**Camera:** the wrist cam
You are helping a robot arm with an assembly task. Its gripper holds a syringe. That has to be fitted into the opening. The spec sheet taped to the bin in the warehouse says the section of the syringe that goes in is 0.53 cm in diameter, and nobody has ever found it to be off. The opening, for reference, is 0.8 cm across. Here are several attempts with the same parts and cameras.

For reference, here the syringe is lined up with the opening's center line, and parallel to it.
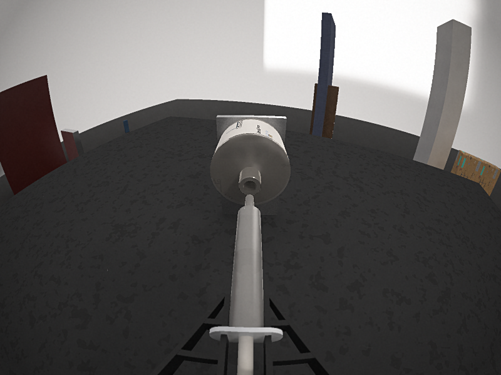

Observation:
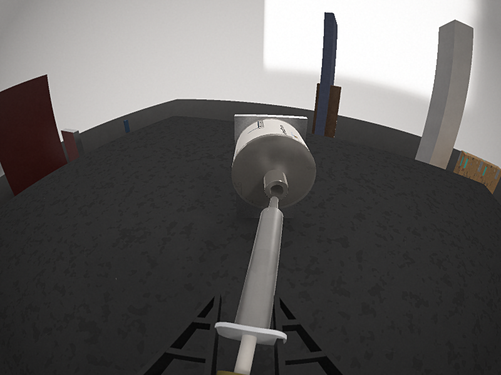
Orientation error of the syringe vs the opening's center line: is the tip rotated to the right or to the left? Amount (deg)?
right, 9.4°
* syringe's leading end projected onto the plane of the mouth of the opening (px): [273, 195]
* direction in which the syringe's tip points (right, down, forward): [0.18, -0.52, 0.83]

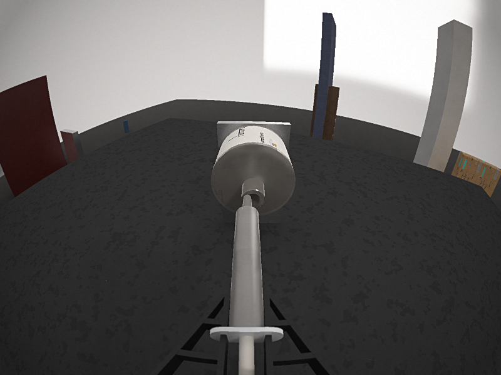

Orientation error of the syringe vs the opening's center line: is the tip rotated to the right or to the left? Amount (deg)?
left, 1.1°
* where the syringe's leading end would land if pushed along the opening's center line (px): [247, 195]
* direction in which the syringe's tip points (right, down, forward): [-0.01, -0.54, 0.84]

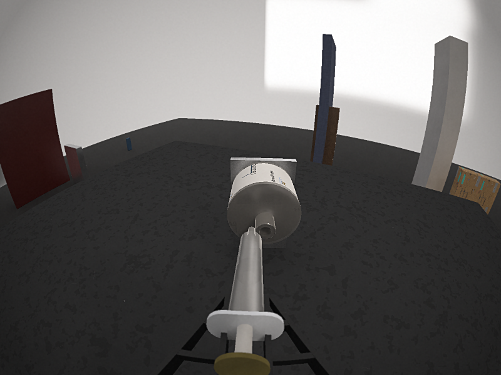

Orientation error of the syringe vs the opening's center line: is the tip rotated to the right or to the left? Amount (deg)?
right, 0.2°
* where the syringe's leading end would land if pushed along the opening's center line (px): [251, 221]
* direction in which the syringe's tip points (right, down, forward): [0.03, -0.20, 0.98]

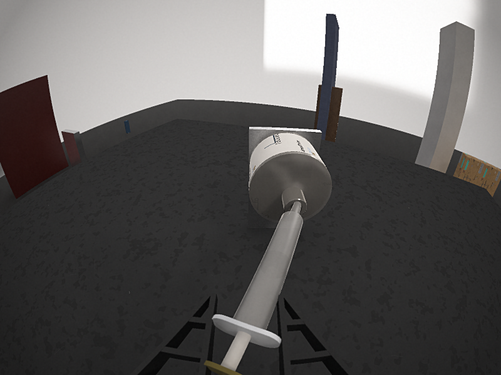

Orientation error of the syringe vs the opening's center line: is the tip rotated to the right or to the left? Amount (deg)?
right, 19.1°
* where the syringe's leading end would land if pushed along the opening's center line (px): [297, 202]
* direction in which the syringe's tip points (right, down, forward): [0.37, -0.48, 0.80]

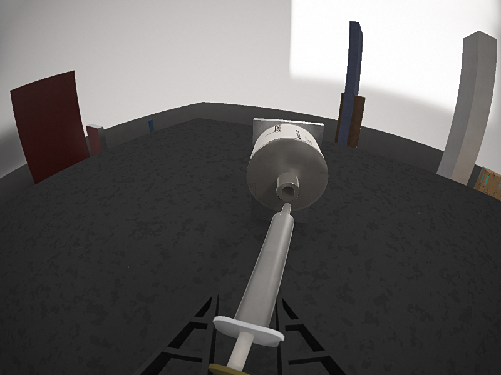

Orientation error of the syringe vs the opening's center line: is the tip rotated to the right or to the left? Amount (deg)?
right, 9.0°
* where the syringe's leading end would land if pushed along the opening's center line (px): [287, 198]
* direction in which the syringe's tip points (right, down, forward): [0.29, -0.46, 0.84]

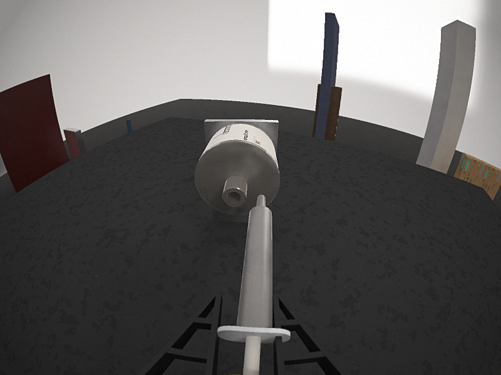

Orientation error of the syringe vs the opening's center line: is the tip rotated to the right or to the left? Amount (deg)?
right, 2.1°
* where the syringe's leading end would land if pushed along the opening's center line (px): [261, 197]
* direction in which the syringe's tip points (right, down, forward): [0.07, -0.54, 0.84]

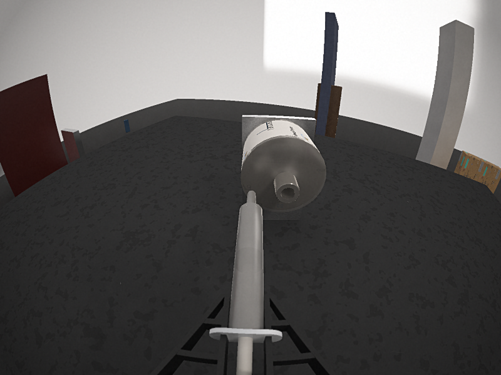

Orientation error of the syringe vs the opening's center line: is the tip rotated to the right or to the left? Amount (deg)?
right, 1.3°
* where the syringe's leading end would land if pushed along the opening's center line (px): [251, 193]
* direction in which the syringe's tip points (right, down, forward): [0.03, -0.58, 0.82]
